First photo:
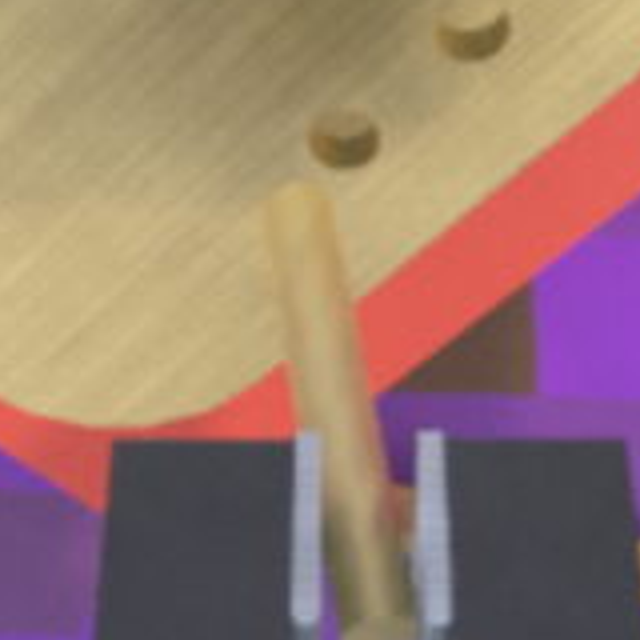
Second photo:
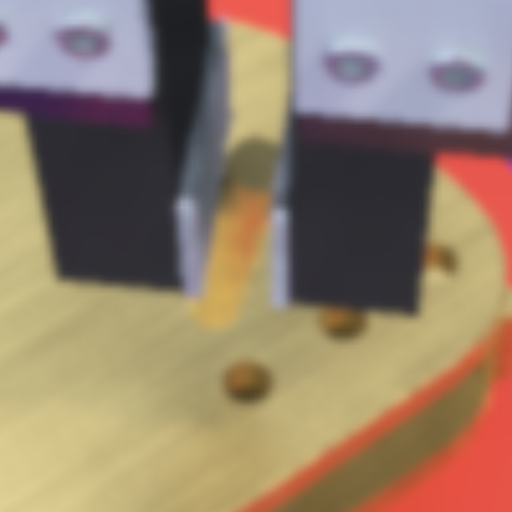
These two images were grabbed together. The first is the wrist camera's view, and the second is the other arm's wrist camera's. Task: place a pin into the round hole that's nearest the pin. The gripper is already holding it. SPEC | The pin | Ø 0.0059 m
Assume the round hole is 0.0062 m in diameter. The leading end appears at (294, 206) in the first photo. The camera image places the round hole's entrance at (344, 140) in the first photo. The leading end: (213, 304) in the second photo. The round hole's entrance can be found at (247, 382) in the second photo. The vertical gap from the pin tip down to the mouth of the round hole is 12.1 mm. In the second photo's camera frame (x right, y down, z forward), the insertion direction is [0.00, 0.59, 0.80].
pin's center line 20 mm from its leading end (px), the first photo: (336, 415)
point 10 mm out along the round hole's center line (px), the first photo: (344, 209)
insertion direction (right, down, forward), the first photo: [0.00, -0.69, 0.72]
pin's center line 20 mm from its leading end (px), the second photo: (234, 238)
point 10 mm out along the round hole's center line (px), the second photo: (247, 331)
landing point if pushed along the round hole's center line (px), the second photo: (215, 366)
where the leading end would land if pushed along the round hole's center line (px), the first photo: (296, 122)
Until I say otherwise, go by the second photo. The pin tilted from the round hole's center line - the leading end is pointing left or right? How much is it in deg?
7° left
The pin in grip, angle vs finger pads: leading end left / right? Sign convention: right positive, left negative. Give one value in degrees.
-10
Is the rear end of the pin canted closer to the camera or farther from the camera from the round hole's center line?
closer
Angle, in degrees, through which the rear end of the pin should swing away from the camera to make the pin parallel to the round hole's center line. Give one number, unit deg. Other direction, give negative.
18
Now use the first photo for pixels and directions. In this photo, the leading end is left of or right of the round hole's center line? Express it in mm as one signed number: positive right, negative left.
-4
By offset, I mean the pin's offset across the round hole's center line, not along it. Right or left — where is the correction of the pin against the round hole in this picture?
Right
